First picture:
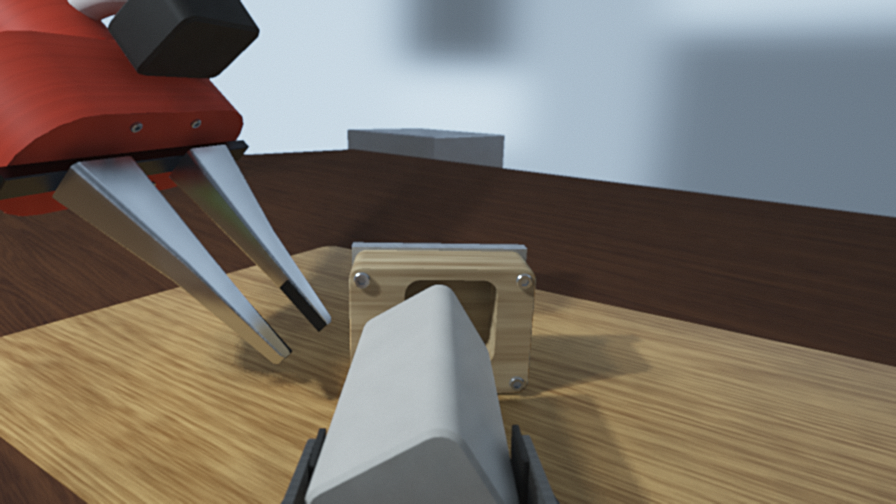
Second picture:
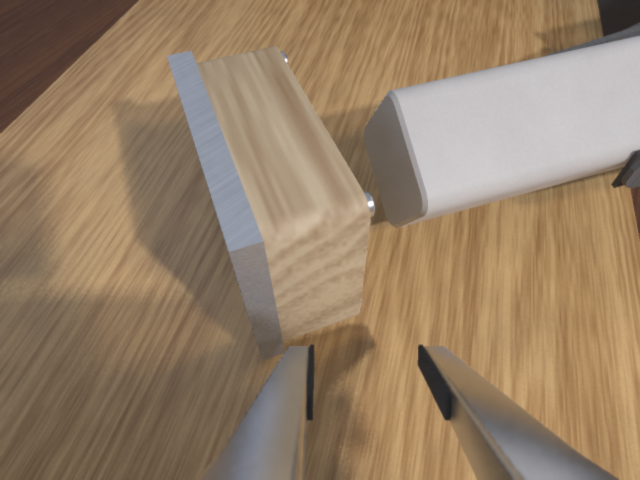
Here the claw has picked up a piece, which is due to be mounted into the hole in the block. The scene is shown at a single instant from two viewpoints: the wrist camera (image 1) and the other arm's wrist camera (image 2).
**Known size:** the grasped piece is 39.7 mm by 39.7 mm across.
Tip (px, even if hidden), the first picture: (426, 343)
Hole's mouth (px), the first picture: (450, 324)
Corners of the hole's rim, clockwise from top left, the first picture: (404, 279), (498, 280), (493, 365), (403, 366)
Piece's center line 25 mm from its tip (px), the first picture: (425, 372)
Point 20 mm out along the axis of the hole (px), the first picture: (454, 343)
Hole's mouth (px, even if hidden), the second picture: (313, 165)
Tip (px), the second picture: (389, 166)
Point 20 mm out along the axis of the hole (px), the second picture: (367, 150)
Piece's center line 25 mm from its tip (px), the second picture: (457, 149)
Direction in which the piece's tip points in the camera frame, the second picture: [-0.95, 0.26, -0.16]
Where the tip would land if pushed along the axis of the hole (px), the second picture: (325, 184)
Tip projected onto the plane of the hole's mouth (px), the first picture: (424, 320)
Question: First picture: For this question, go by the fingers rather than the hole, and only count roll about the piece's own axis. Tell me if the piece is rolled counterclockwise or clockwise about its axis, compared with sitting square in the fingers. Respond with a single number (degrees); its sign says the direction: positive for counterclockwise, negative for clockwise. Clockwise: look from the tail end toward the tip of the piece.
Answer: 30
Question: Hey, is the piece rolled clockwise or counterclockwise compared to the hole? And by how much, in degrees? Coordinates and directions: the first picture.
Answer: Counterclockwise, 31°
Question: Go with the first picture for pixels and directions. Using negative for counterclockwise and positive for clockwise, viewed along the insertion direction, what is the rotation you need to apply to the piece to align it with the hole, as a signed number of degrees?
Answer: +31°
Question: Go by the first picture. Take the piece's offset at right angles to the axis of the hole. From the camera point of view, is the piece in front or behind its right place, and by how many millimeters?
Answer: In front, 3.2 mm
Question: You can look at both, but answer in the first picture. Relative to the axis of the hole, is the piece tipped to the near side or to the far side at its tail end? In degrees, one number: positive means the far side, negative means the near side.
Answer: -1
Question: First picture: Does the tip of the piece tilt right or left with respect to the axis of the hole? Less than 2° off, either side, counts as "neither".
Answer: Right
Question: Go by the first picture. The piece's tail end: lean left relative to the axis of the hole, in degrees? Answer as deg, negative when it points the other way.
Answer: 3
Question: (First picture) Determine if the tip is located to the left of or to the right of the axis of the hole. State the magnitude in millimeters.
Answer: Left, 10.9 mm
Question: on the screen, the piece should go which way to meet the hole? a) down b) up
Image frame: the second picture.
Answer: b
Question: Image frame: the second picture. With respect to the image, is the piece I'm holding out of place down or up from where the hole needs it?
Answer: down
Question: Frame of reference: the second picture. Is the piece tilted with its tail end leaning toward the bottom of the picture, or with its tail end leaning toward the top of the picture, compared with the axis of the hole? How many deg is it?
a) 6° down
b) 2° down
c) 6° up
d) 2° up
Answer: b
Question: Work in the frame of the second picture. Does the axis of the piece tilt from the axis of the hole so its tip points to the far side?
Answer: Yes
